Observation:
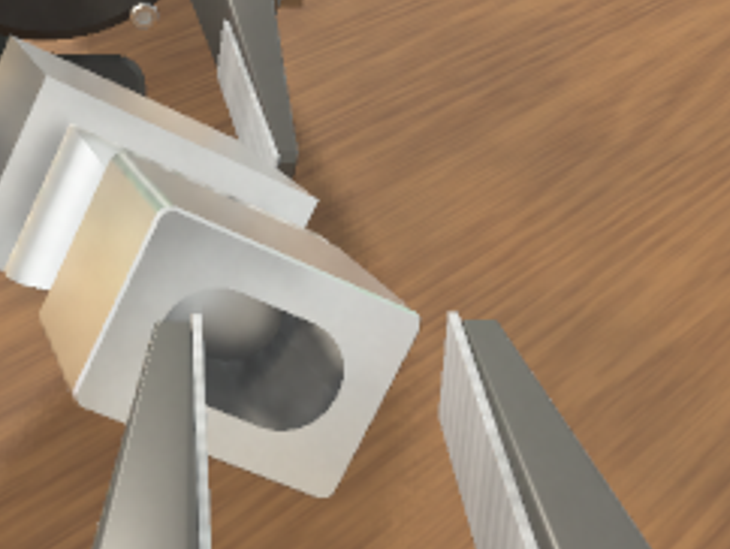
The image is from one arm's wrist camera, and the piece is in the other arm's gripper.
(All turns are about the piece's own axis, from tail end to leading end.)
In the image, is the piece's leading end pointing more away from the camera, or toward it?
Toward

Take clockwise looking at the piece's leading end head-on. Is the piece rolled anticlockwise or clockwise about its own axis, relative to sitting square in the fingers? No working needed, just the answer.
Clockwise

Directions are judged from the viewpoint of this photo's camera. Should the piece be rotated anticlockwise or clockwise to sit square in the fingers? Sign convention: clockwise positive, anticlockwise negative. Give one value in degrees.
-24

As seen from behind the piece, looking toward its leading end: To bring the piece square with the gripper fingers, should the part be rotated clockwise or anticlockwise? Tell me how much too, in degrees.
24 degrees clockwise

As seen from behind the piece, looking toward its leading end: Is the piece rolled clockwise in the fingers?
No
